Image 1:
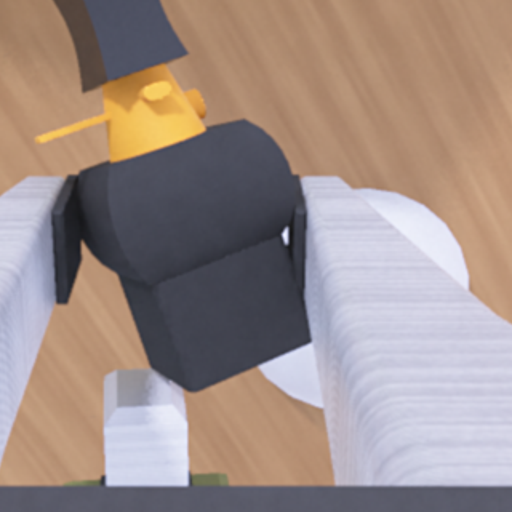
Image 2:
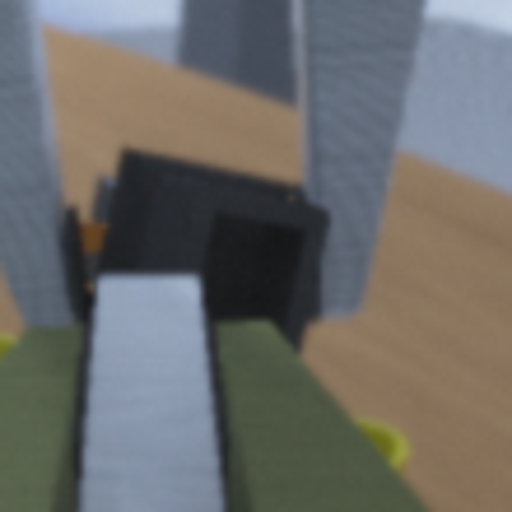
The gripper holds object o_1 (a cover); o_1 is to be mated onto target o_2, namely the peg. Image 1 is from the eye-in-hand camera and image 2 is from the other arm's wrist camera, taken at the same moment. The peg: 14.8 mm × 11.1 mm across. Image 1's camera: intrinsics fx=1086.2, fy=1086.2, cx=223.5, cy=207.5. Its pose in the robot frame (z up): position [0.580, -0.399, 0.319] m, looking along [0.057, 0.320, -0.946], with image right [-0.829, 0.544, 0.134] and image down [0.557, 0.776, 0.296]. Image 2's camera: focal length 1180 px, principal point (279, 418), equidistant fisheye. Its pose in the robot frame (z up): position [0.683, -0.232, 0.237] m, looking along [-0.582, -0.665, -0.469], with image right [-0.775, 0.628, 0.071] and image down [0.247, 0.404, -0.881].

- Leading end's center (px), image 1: (230, 354)
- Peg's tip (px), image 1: (143, 386)
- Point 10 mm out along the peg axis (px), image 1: (141, 321)
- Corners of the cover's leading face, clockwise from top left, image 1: (148, 368), (263, 320), (321, 339), (191, 395)
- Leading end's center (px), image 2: (247, 285)
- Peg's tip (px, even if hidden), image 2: (149, 329)
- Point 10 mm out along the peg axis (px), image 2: (148, 295)
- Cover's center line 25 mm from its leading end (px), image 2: (179, 257)
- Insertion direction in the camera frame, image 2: [0.10, 0.49, -0.87]
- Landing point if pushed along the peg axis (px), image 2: (251, 304)
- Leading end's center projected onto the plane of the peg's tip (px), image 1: (230, 392)
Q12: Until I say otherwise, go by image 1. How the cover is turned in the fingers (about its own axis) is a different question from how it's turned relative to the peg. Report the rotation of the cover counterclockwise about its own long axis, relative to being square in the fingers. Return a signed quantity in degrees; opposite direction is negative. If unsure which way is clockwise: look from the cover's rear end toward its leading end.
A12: +18.6
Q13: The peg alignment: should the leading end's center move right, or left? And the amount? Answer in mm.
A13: 12.1 mm left
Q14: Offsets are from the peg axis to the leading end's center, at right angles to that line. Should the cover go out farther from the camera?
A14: Yes
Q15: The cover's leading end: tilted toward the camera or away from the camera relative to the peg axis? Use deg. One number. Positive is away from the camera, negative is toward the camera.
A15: -12.3
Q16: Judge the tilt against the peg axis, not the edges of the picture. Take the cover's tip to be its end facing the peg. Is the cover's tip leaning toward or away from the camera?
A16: It's leaning toward the camera.
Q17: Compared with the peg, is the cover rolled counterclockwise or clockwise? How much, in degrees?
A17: 14.8° counterclockwise
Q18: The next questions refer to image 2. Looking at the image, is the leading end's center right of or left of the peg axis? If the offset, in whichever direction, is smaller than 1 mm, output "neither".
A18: Right
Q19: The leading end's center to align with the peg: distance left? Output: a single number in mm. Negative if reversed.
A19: +12.1
